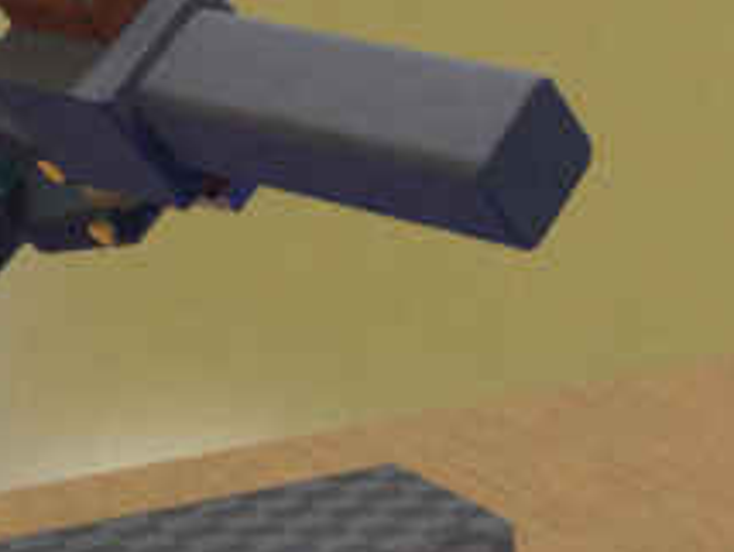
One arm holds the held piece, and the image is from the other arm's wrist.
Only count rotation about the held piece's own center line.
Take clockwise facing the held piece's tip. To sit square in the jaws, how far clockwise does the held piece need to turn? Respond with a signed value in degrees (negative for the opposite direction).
3
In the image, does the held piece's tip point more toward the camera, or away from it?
Toward
